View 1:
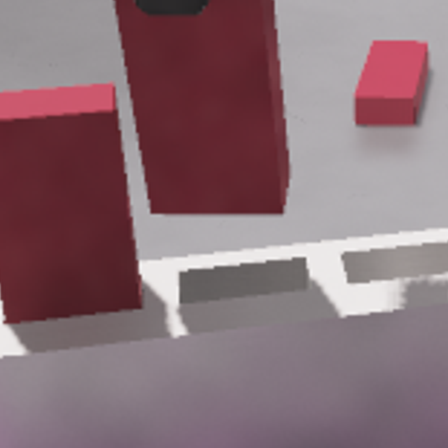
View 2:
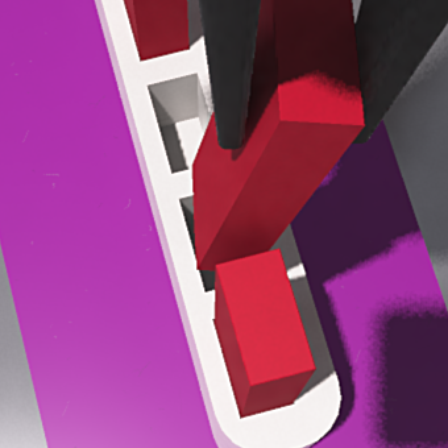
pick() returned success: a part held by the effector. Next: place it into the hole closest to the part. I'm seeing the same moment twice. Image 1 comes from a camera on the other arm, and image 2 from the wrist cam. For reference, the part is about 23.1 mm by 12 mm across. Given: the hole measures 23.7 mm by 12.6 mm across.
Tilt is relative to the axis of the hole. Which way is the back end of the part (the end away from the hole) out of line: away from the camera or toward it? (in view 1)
Toward it

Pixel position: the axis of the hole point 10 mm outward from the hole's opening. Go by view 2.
(218, 222)

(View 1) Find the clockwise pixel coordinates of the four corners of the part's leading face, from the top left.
(162, 173), (290, 174), (283, 216), (150, 215)

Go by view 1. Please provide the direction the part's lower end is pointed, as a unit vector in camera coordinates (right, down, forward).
[-0.04, 0.77, 0.64]

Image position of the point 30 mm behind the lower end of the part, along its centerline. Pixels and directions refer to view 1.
(203, 52)

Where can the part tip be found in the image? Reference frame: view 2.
(221, 218)

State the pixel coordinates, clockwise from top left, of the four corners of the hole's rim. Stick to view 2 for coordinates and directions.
(178, 198), (230, 185), (258, 278), (204, 292)

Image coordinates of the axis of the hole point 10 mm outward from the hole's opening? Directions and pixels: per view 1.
(239, 231)

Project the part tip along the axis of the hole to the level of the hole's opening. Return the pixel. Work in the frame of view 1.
(230, 281)

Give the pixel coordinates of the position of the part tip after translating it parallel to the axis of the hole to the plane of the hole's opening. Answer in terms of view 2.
(220, 248)

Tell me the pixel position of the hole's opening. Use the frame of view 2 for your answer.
(217, 238)

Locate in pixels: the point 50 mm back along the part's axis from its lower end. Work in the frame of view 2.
(295, 85)

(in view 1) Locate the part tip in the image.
(222, 194)

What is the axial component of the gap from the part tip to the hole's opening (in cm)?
1.78 cm

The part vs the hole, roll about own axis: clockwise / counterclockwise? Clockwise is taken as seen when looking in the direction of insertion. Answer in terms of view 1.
Clockwise

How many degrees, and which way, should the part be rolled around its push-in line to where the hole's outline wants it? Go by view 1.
12.4° counterclockwise.

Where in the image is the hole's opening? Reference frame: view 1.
(244, 279)

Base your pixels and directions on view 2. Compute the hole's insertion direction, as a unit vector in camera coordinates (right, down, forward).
[0.00, 0.19, 0.98]
